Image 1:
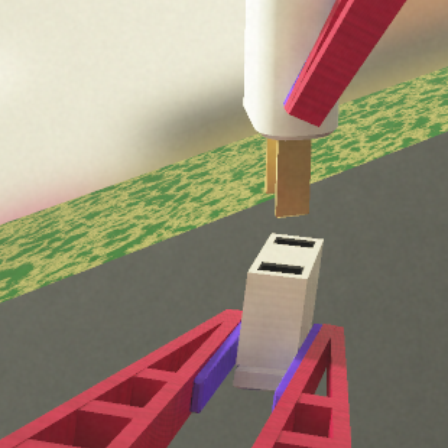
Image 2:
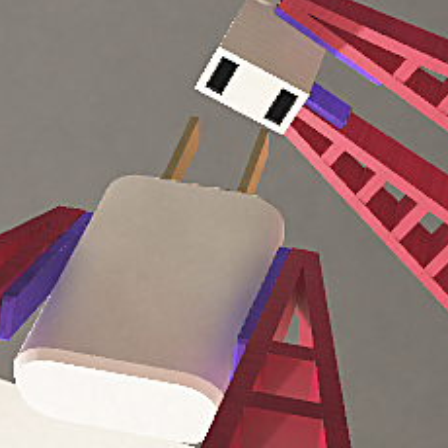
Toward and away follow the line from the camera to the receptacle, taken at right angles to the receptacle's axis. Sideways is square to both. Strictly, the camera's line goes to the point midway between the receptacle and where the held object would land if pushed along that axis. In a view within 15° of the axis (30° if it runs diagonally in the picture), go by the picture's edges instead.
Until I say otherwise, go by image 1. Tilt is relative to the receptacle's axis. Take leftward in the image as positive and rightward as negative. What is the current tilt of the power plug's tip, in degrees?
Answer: -5.4°

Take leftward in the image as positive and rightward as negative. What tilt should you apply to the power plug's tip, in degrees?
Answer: 5.4°

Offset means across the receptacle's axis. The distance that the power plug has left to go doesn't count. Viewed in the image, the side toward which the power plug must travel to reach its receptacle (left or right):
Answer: Right

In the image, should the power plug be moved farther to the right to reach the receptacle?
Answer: Yes

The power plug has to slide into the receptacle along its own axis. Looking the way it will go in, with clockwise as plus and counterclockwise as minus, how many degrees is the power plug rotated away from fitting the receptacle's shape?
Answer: -22.0°

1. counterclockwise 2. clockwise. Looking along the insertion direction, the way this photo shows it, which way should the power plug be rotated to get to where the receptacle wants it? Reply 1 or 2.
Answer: 2

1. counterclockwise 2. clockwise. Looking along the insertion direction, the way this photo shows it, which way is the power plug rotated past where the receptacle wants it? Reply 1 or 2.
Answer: 1

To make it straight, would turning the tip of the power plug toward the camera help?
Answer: Yes
